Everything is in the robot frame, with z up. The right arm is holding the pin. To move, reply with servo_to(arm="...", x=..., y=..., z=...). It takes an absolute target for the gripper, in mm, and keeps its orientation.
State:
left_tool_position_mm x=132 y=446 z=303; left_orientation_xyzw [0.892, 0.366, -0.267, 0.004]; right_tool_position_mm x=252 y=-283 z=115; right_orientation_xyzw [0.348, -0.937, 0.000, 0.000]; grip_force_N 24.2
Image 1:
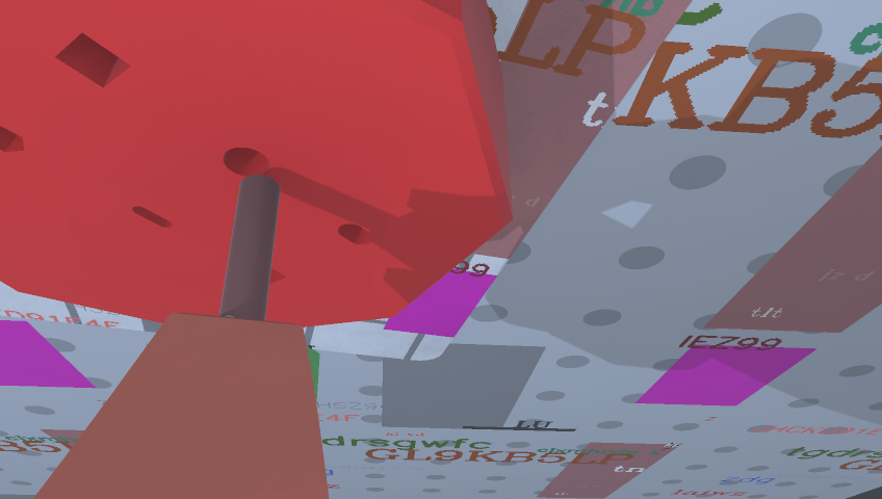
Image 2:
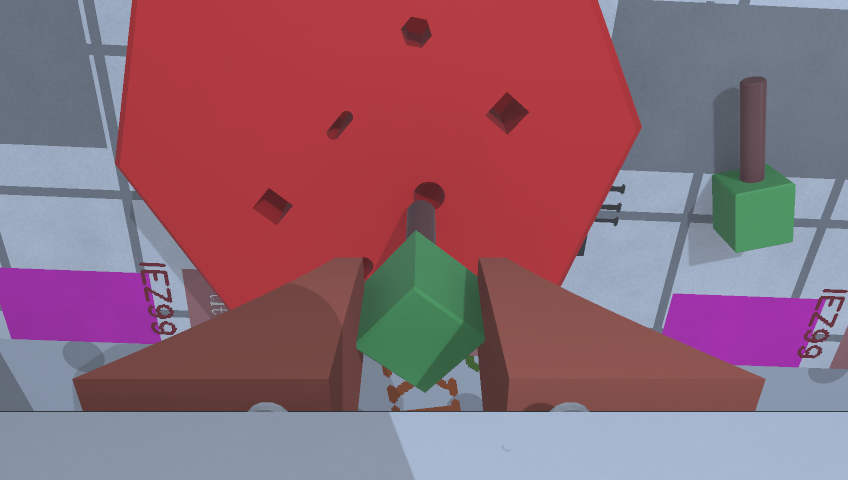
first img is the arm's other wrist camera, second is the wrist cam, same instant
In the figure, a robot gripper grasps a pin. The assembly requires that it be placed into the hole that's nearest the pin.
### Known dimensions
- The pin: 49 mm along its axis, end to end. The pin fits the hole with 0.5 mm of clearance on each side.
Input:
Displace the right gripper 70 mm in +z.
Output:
servo_to(arm="right", x=252, y=-283, z=185)
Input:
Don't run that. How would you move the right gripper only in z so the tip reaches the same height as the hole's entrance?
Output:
servo_to(arm="right", x=252, y=-283, z=112)
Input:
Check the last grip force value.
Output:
24.2 N
